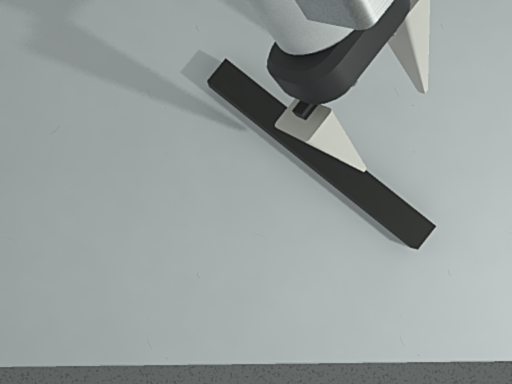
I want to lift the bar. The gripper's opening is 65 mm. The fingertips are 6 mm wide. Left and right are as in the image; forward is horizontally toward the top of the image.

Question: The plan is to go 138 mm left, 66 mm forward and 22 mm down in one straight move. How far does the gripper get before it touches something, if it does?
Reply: All the way
